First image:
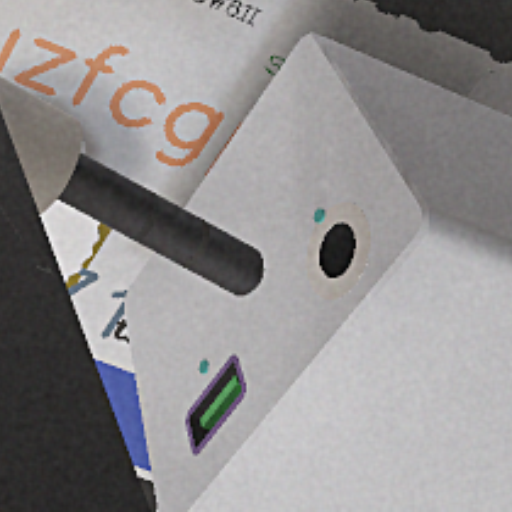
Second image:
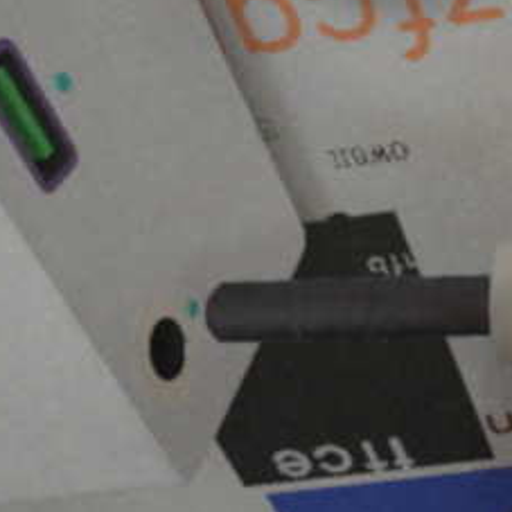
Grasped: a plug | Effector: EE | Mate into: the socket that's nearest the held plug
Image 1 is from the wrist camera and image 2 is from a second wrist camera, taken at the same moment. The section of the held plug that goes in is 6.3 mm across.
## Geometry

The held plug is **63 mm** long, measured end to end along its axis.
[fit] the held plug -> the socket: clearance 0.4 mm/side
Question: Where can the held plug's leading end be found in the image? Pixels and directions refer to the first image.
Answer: (251, 275)

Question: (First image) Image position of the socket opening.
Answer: (337, 250)

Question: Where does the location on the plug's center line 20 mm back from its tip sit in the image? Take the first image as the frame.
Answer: (120, 203)

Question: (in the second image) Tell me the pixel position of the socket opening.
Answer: (167, 348)

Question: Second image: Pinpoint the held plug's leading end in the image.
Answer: (214, 312)

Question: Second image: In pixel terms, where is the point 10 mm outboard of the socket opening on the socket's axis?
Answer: (254, 338)

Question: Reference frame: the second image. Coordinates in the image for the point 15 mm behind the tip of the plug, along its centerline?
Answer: (358, 308)

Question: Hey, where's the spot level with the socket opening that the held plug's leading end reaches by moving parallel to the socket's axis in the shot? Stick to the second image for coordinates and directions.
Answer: (130, 322)

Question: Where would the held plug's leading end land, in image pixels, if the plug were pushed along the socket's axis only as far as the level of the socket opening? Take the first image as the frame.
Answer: (316, 300)

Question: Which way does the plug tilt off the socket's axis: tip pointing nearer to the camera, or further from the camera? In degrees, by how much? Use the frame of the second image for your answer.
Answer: 5° nearer

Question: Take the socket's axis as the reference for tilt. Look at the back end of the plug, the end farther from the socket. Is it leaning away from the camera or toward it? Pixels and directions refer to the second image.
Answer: Away

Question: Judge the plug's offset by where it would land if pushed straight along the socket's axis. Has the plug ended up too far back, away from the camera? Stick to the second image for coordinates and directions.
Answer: No
